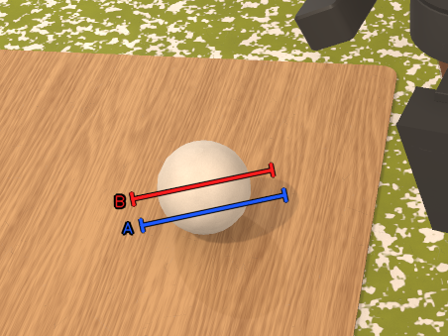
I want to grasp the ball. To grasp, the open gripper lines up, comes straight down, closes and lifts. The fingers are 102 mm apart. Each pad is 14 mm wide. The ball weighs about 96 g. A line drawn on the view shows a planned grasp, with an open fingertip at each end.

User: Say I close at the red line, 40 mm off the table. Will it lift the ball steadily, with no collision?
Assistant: Yes
